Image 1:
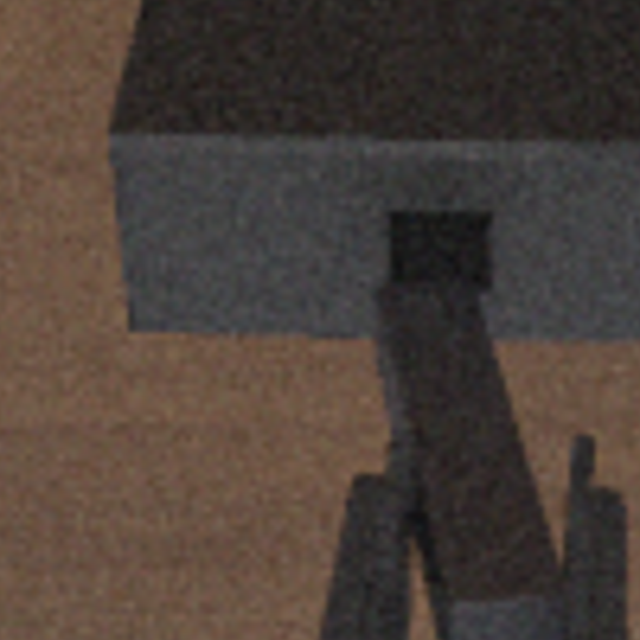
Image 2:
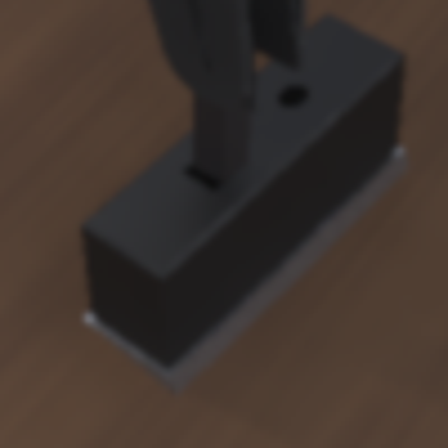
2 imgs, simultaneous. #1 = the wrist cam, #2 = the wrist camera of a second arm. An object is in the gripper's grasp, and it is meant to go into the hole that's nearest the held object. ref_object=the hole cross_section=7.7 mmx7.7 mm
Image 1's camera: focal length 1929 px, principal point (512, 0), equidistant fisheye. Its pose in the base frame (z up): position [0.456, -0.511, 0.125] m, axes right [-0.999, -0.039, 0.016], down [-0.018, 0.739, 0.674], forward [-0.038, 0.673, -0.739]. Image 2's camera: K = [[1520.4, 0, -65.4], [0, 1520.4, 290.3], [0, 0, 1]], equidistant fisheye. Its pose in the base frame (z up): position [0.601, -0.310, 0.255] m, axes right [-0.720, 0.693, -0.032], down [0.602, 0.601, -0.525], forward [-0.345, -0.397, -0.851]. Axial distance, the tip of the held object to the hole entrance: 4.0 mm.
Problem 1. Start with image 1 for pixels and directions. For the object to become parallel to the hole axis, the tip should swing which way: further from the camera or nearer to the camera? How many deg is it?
6° nearer
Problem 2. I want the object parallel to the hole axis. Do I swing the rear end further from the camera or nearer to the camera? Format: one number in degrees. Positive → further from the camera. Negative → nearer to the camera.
6
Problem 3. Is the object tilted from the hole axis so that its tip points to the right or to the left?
Left
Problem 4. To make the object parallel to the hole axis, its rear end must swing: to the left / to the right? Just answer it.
Left
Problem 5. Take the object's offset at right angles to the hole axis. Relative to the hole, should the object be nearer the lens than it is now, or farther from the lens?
Nearer
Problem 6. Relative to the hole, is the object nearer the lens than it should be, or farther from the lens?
Farther
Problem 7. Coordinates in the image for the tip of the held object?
(423, 319)
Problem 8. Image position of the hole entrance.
(440, 254)
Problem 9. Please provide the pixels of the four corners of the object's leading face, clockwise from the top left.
(375, 283), (472, 275), (470, 354), (375, 361)
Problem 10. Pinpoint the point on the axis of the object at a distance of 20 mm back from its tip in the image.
(468, 491)
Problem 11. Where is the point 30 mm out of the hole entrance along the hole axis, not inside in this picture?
(437, 549)
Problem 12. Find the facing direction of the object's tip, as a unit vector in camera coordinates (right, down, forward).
[-0.19, -0.45, 0.87]
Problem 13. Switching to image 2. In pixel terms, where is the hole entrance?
(211, 168)
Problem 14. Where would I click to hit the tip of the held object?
(220, 165)
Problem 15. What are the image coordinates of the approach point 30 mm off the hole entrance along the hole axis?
(208, 48)
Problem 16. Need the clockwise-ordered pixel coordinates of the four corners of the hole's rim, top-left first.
(182, 171), (208, 147), (240, 166), (214, 190)
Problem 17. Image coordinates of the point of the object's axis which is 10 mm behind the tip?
(221, 119)
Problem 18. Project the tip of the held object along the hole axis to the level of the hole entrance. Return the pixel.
(220, 180)
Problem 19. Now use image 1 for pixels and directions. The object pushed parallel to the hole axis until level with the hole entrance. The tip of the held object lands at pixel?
(424, 284)
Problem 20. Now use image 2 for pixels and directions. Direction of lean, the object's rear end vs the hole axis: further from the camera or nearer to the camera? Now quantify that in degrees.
11° further
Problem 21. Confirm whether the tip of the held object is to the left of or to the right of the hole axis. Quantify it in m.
0.002 m right
